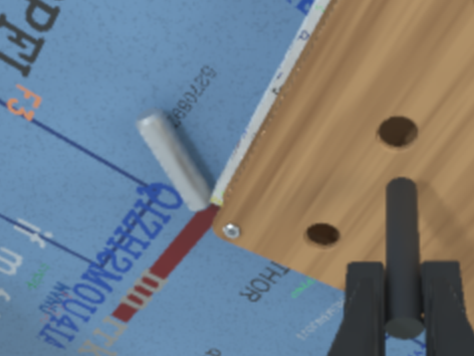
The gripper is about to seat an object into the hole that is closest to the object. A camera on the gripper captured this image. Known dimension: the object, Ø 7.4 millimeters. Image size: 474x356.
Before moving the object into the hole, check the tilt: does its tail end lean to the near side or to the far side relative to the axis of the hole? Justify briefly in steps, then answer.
Tip at [401, 188]
30 mm back along its center line: [403, 292]
If it were straight, that would be at [403, 282]
The difference has a component of 10.1 px to the far side
At about 3.51 px/mm, that's 10.1 / 3.51 = 2.9 mm
Its tail end leans asin(2.9 / 30) = 6° that way, so its tip points to the near side
Answer: far side
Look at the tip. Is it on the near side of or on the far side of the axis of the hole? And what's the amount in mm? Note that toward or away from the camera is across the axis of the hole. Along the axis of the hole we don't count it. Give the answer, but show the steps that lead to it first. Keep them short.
Tip at [401, 188], hole at [398, 134]
Gap along the axis ≈ 7.2 mm
Pushed straight in, it lands at [401, 170]
Its miss has a component of 35.9 px to the far side
Scale that way ≈ 3.43 px/mm
Offset = 35.9 / 3.43 = 10.5 mm
Answer: far side, 10.5 mm
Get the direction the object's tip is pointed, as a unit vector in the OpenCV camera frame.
[0.06, -0.67, 0.74]
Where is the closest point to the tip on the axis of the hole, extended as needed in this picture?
[398, 152]
